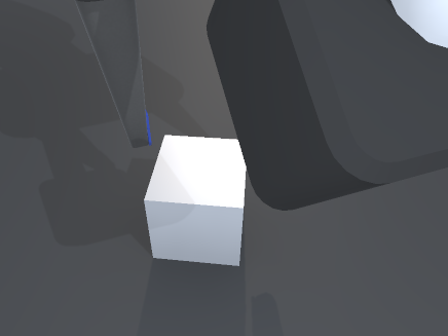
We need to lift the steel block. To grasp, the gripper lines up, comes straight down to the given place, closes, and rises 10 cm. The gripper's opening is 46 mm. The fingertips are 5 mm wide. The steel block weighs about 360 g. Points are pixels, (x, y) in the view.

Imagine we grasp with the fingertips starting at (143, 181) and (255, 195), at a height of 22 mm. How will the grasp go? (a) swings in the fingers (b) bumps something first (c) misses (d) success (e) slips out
d
